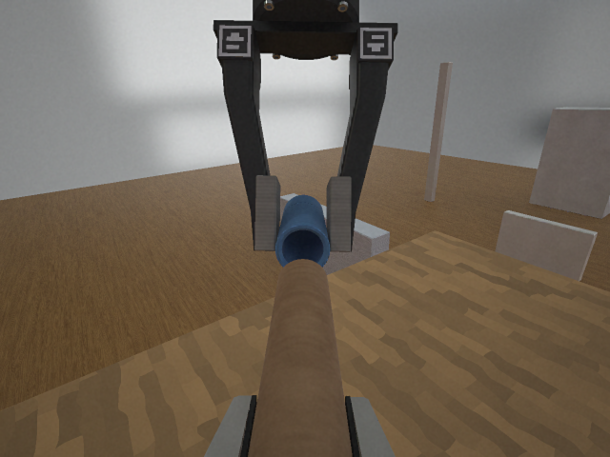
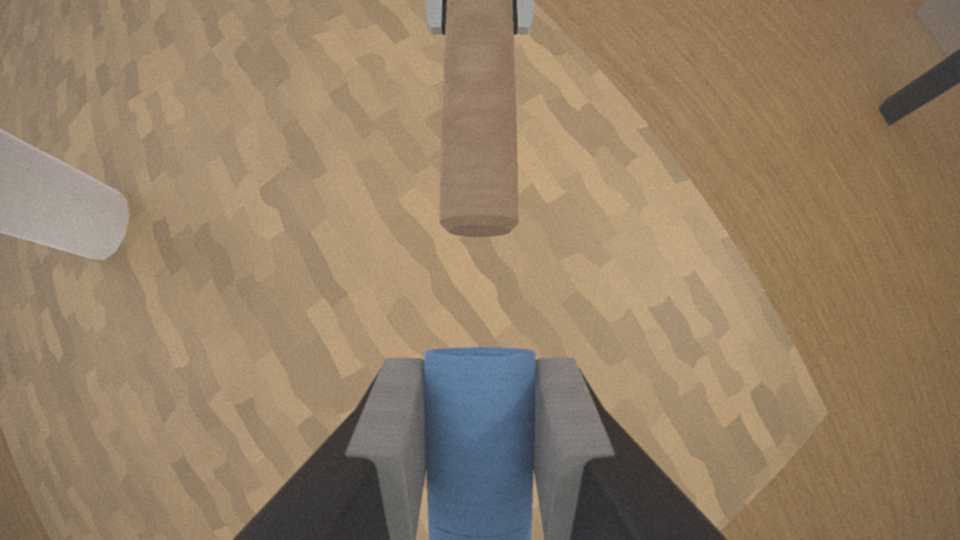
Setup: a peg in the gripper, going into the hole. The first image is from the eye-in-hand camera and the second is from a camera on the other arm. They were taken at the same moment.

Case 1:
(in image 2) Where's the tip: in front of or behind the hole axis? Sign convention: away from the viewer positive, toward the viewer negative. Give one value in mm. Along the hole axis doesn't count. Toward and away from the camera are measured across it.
0.1
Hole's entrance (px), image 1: (302, 250)
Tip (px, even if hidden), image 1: (302, 279)
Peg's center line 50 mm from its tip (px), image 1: (301, 380)
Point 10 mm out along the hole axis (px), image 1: (302, 259)
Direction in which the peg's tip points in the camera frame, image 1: [0.00, -0.32, 0.95]
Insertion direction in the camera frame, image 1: [0.00, -0.32, 0.95]
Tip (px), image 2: (479, 231)
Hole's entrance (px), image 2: (480, 351)
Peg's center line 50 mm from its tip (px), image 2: (479, 50)
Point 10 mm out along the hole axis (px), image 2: (480, 307)
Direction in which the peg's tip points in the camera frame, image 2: [0.00, 1.00, -0.10]
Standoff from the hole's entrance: 27.8 mm
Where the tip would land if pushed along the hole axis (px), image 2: (479, 351)
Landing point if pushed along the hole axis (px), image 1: (303, 250)
